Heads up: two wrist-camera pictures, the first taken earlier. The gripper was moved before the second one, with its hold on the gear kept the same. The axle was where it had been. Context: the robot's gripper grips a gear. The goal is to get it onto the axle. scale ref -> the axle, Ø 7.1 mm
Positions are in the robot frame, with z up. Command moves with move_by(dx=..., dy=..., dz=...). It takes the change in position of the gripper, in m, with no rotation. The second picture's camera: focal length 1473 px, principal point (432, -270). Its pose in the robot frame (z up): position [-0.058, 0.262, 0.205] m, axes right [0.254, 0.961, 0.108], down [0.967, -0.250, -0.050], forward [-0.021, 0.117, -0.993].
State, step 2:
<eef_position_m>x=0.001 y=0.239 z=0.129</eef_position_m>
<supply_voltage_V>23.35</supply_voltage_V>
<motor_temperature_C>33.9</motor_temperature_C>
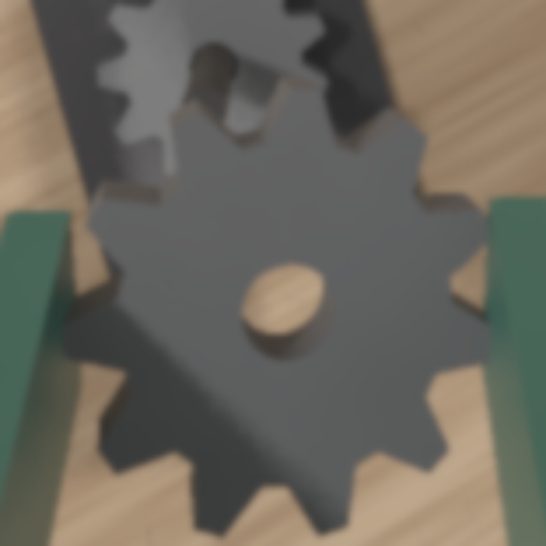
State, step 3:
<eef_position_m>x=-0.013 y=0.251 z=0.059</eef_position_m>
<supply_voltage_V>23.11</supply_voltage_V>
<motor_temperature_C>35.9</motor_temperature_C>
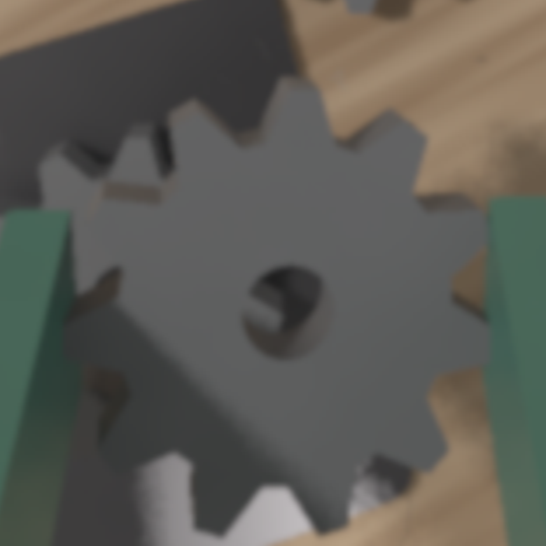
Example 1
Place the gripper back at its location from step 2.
move_by(dx=0.014, dy=-0.012, dz=0.070)
